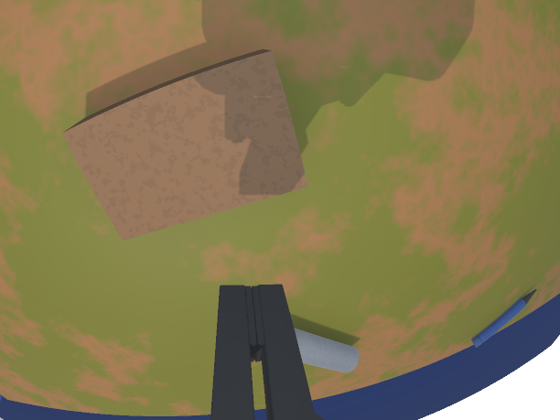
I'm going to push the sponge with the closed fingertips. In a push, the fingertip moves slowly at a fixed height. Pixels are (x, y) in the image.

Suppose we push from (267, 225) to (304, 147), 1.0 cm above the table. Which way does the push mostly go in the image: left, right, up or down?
up

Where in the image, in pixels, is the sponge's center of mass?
(187, 146)

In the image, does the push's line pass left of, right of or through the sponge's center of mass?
Right of it

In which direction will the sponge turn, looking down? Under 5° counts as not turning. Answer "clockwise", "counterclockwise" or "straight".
counterclockwise
